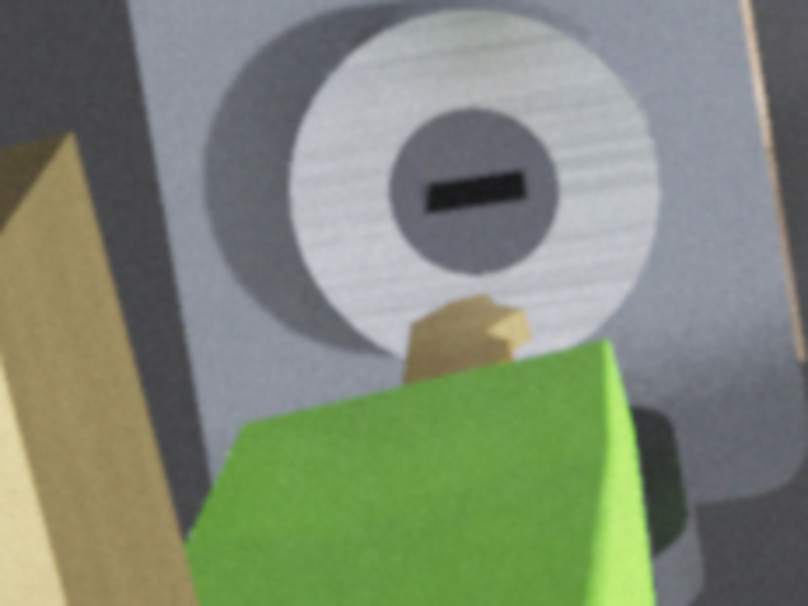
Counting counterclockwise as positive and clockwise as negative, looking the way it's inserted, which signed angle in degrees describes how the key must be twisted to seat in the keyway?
-5°

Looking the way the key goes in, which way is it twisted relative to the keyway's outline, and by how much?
Counterclockwise, 5°
